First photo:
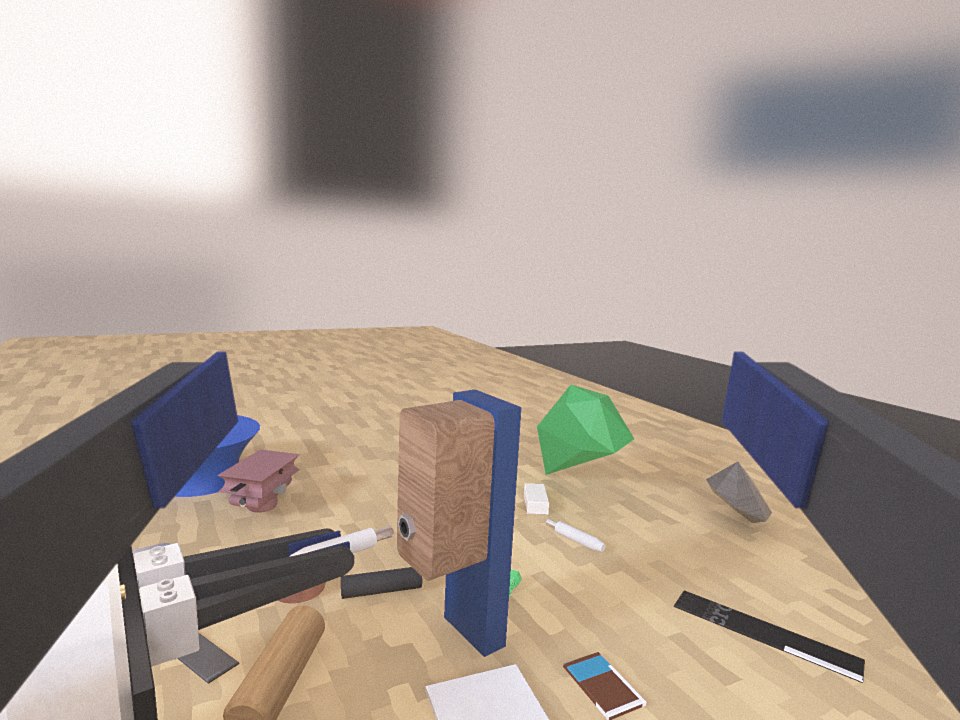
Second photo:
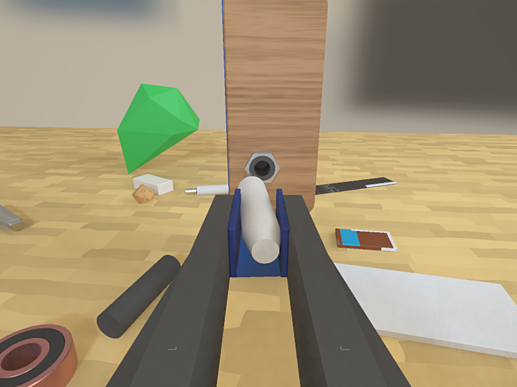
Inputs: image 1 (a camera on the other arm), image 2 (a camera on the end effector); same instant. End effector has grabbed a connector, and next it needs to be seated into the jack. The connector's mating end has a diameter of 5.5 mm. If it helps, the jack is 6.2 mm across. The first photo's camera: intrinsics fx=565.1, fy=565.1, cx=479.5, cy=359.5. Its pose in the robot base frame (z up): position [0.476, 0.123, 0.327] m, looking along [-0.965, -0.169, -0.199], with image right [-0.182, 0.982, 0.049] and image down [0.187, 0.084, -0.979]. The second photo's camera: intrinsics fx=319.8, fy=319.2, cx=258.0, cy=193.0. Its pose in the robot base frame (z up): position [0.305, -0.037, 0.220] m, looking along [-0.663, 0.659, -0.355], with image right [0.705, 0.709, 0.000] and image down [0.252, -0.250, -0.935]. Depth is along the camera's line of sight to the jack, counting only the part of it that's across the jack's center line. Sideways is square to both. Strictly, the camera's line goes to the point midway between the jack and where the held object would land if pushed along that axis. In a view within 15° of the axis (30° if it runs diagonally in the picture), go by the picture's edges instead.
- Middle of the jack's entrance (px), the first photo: (404, 527)
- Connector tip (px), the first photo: (391, 531)
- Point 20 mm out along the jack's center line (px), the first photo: (367, 538)
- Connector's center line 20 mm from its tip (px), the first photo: (355, 542)
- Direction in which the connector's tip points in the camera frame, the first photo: [0.76, -0.08, 0.64]
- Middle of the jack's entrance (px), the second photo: (262, 168)
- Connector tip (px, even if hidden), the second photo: (249, 179)
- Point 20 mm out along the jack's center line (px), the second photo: (265, 186)
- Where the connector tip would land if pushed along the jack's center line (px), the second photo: (249, 175)
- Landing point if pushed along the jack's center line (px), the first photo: (399, 528)
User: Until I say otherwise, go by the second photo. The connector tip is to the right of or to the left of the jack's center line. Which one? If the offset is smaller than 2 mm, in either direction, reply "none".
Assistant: Left
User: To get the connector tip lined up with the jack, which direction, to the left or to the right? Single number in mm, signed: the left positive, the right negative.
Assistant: -5.1
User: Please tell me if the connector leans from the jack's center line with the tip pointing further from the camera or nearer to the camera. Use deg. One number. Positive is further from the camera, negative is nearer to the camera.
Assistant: 1
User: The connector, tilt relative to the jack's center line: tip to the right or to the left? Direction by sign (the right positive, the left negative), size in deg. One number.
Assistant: -3
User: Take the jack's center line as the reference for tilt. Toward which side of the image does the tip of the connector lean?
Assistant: Left
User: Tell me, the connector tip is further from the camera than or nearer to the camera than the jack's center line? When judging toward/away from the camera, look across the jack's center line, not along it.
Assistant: Further
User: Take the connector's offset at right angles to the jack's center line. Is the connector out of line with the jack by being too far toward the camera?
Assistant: No
